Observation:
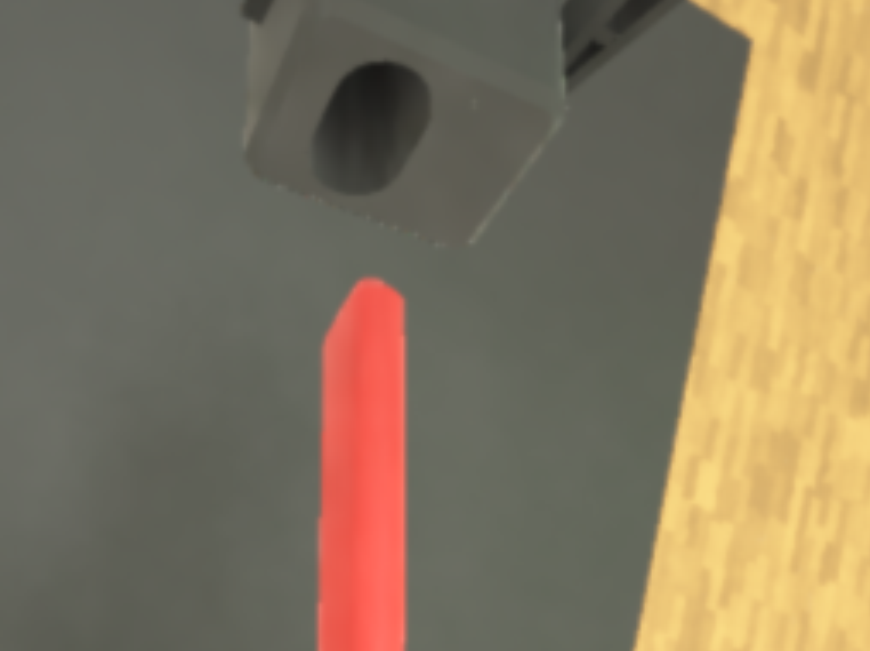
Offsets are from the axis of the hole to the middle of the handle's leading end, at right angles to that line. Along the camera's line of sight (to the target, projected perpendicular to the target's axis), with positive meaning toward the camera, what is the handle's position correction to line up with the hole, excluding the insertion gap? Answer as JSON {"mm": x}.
{"mm": 2.2}
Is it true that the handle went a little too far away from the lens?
Yes
